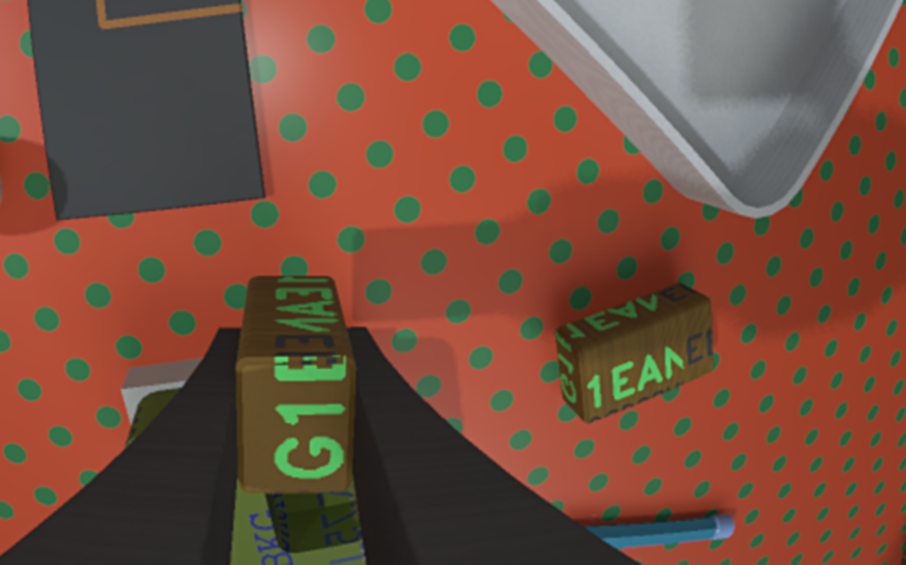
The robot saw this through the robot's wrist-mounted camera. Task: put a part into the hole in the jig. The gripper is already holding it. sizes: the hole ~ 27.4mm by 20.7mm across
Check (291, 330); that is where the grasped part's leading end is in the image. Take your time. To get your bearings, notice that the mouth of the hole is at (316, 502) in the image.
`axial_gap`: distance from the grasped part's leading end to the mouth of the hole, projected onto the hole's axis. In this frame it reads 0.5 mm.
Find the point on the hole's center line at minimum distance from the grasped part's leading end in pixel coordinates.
(316, 504)
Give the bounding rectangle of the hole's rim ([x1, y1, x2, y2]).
[256, 443, 372, 555]
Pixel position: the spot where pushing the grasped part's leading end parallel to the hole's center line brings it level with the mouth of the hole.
(291, 330)
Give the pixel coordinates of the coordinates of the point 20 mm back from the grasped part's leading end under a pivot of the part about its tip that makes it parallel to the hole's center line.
(298, 373)
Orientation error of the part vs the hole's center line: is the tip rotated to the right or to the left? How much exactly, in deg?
2° right
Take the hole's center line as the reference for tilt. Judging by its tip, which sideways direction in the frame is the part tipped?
Right
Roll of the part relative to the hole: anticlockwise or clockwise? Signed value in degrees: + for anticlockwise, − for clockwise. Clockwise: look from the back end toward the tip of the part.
-10
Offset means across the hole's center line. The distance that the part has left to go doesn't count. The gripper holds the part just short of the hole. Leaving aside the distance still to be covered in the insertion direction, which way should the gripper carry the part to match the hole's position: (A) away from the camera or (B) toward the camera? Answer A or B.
A
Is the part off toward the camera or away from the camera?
toward the camera
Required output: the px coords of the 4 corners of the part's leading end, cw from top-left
(252, 279), (330, 278), (328, 379), (253, 379)
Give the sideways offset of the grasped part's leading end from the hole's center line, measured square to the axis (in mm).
42.6
